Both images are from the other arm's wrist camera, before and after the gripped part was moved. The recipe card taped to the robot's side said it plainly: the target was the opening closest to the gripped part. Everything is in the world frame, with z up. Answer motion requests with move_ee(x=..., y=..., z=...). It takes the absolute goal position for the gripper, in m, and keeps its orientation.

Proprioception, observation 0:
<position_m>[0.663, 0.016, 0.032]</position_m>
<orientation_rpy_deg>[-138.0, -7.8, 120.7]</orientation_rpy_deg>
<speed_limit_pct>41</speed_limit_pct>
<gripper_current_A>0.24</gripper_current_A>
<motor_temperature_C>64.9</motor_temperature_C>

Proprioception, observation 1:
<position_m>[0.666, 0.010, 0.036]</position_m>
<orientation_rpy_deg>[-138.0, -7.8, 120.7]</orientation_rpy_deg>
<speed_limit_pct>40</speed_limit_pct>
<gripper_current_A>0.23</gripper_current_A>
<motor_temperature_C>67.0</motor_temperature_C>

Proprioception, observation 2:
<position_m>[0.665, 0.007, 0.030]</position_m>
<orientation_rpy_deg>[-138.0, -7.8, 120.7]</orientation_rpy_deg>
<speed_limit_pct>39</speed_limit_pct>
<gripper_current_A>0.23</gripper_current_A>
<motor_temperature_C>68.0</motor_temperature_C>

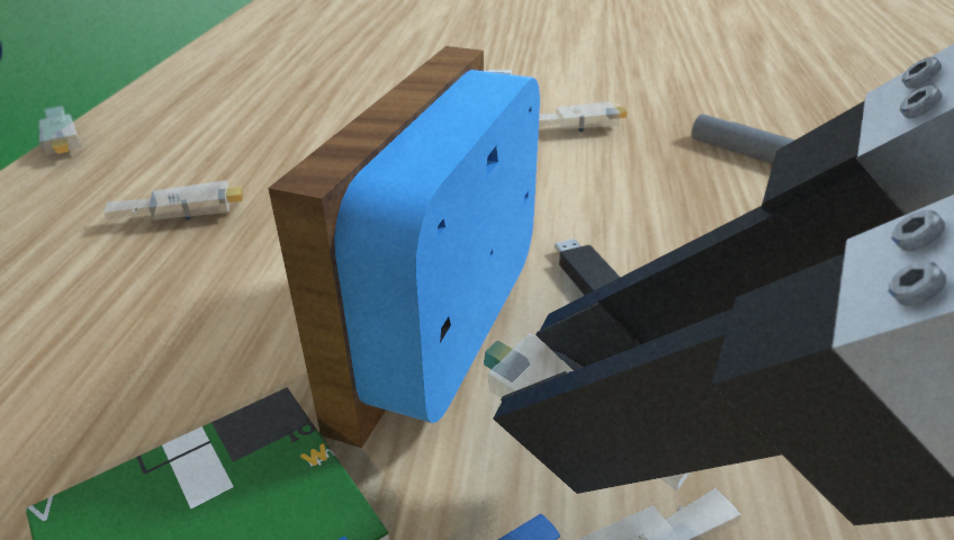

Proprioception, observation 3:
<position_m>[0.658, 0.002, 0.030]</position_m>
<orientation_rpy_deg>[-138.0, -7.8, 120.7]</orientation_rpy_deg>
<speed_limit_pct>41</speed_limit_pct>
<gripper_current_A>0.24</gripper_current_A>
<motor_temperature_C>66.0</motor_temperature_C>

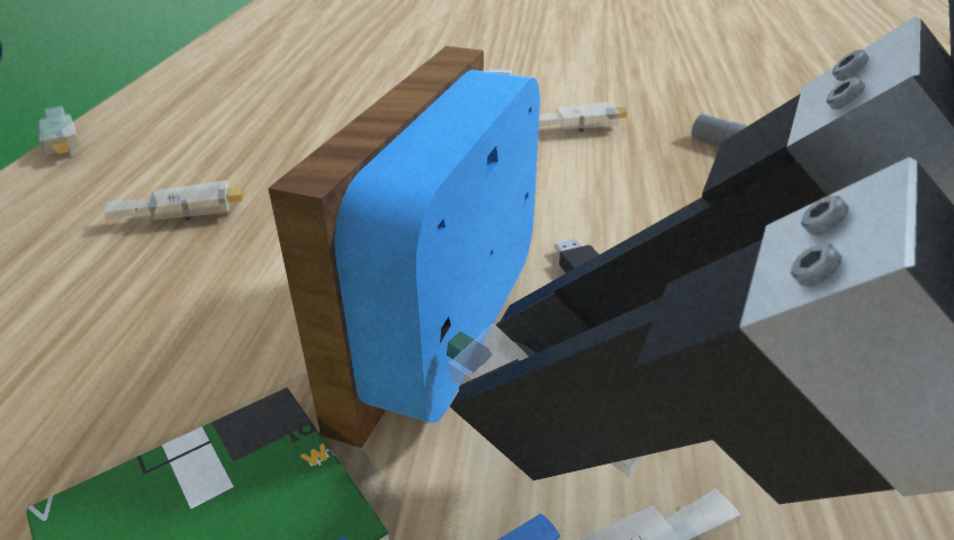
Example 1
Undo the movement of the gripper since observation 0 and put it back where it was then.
move_ee(x=0.663, y=0.016, z=0.032)
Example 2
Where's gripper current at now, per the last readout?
0.24 A
